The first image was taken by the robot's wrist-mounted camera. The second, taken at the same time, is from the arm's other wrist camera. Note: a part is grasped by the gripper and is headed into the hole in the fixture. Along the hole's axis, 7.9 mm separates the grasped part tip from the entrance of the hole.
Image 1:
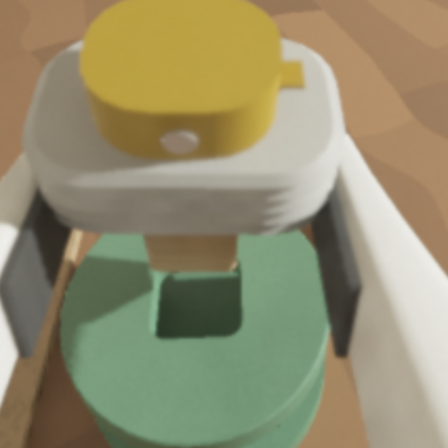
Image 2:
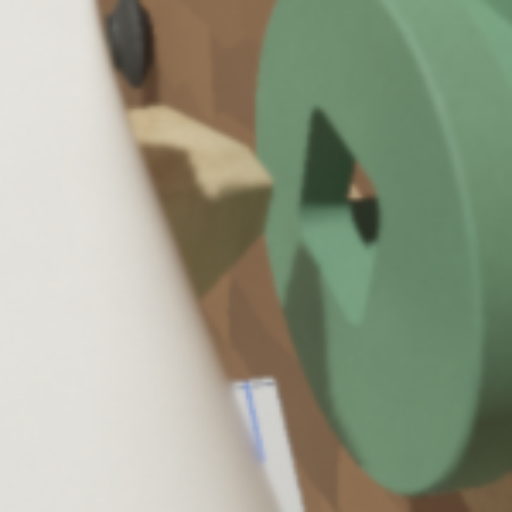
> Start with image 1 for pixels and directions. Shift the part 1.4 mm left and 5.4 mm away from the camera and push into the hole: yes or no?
No. That move goes the wrong way. Tilt the part's back end 3° left and 10° away from the camera, pivoting on its tip. Shift the part 1.4 mm left and 5.4 mm toward the camera. Then push it straight in.
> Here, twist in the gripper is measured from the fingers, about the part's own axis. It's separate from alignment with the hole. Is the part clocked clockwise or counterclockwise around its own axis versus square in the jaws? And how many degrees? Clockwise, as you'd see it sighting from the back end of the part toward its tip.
0°
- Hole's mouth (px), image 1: (197, 294)
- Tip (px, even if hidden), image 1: (195, 252)
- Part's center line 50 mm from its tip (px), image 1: (186, 103)
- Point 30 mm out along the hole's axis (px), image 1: (179, 208)
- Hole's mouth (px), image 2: (334, 213)
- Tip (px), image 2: (253, 190)
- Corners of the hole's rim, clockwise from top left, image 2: (312, 94), (385, 201), (358, 340), (296, 223)
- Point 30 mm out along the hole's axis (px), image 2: (76, 245)
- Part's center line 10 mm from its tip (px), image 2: (175, 202)
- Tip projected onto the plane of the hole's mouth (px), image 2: (317, 182)
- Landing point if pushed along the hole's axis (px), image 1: (199, 272)
